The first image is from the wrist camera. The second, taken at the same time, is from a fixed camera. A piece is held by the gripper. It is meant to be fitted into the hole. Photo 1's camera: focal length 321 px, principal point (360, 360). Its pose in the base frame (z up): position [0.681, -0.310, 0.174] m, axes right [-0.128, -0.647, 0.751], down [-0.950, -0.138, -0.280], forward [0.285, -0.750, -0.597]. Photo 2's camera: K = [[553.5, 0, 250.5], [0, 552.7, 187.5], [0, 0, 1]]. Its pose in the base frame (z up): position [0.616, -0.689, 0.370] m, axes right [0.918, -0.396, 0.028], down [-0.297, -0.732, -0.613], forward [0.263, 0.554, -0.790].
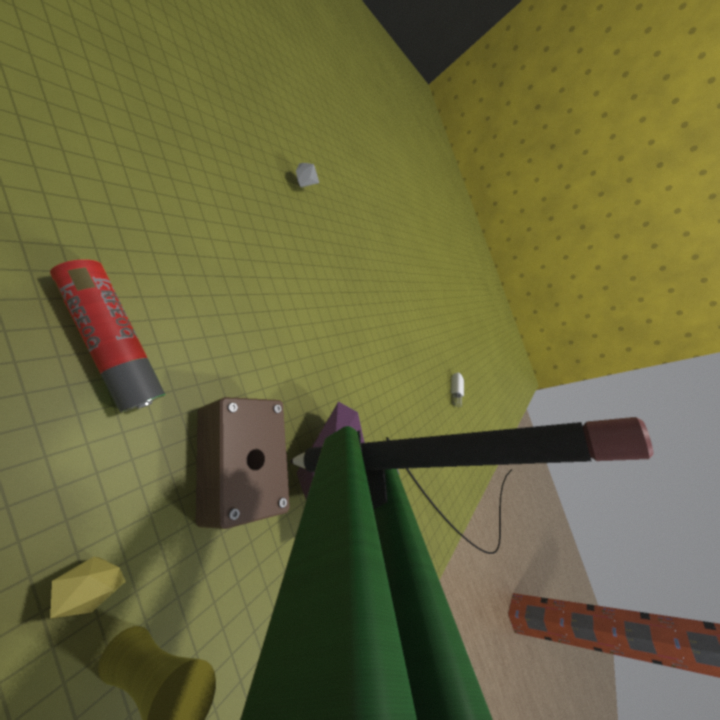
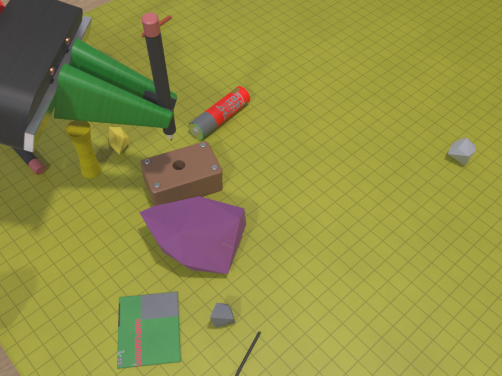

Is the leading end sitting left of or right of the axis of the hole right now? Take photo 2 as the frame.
Left
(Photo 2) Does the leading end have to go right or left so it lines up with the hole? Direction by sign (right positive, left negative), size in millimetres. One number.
3.5
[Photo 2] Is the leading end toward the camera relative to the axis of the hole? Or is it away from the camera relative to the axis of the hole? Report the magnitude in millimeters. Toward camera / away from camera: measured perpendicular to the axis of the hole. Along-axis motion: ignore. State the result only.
Away, 0.8 mm
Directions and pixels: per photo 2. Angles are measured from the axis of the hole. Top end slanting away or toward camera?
toward
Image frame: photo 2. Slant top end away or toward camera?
away
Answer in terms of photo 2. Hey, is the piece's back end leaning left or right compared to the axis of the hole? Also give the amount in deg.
Left, 2°
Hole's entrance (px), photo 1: (255, 459)
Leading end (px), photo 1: (290, 461)
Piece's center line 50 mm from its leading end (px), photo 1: (389, 454)
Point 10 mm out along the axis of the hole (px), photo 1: (267, 457)
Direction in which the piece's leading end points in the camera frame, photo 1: [-0.82, 0.22, 0.54]
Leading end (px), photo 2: (171, 140)
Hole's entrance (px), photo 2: (178, 165)
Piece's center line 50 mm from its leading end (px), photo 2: (163, 97)
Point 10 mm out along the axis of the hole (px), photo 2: (177, 157)
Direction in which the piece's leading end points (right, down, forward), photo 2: [-0.02, 0.52, 0.85]
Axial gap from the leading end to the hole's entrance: 29.4 mm
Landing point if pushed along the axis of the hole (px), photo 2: (174, 164)
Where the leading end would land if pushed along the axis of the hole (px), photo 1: (253, 466)
